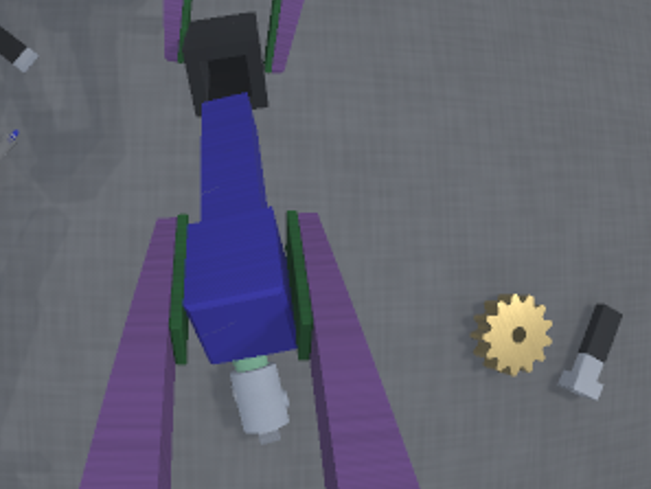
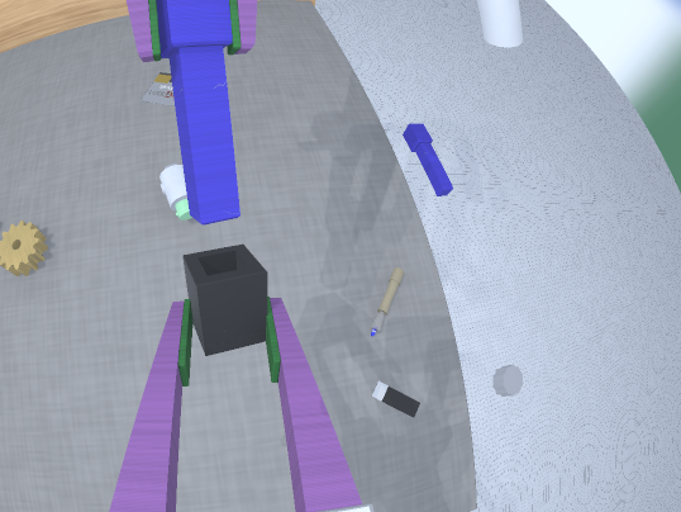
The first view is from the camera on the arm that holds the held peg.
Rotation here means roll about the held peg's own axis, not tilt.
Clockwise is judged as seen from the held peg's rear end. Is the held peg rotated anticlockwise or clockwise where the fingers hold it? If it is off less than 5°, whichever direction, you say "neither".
anticlockwise
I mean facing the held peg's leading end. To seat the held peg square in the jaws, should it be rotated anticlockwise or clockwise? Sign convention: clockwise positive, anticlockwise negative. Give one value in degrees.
-12
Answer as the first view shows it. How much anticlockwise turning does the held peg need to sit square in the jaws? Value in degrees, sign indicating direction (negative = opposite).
-12
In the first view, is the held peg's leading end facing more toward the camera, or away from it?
away
